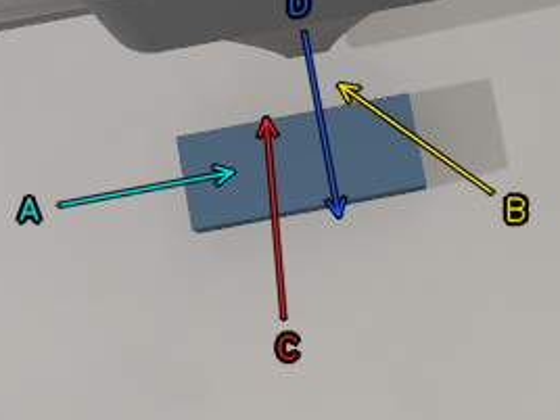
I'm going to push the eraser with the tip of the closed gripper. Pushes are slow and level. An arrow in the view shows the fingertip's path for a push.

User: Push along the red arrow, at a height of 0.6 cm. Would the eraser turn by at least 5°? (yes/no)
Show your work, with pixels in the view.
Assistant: The push goes from (283, 318) to (266, 119).
In the view, it goes mostly up.
The center of mass is at (302, 163).
The push's line passes left of the center of mass.
Pushing up, left of the center of mass, turns it clockwise.
Answer: yes
